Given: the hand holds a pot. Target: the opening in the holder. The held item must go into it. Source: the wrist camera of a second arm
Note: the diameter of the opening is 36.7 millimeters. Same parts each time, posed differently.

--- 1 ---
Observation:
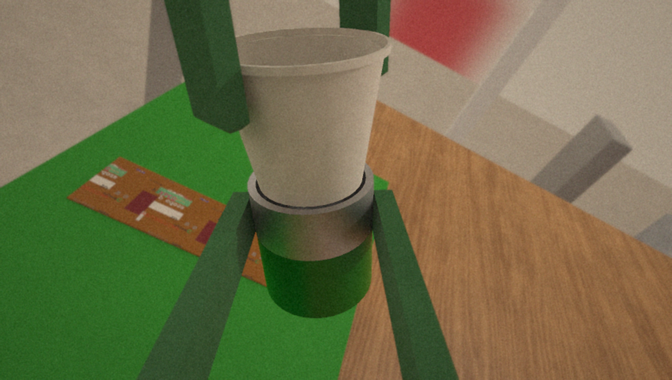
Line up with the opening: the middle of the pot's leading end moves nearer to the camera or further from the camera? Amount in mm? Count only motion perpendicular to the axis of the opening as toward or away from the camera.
0 mm

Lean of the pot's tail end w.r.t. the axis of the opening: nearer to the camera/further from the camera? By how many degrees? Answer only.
0 degrees

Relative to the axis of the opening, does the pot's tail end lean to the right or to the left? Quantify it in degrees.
0 degrees
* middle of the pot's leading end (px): [310, 177]
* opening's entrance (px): [310, 177]
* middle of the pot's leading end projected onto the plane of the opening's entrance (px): [310, 177]
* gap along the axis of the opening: 0 mm

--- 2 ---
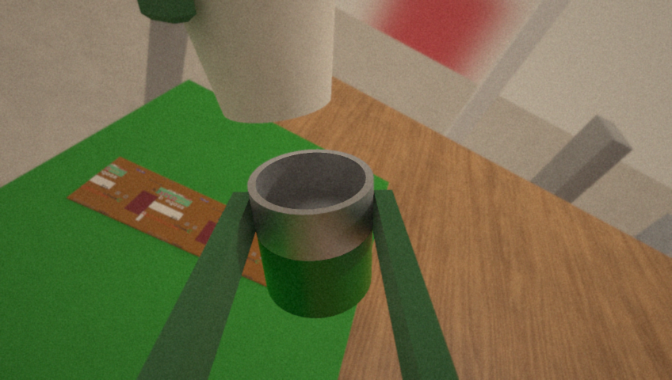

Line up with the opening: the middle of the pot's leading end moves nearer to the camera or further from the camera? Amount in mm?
10 mm nearer

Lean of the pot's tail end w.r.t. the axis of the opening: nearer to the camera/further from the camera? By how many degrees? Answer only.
2 degrees further

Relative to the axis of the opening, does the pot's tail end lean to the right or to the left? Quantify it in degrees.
3 degrees left
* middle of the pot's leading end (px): [277, 102]
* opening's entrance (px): [310, 177]
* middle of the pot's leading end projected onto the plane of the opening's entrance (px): [285, 166]
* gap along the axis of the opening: 23 mm

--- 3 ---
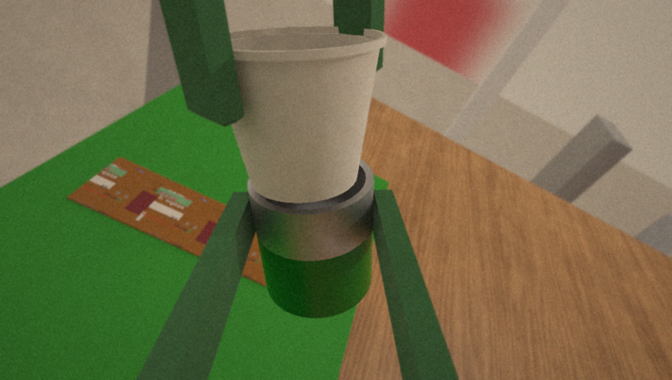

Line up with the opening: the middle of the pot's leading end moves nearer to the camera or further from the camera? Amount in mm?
2 mm further

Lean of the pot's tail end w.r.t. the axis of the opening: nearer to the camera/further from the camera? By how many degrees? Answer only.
3 degrees further

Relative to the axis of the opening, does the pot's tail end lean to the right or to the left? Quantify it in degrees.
1 degree right
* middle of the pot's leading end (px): [304, 175]
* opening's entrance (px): [310, 177]
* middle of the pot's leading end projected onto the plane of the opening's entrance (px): [305, 180]
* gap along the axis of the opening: 2 mm
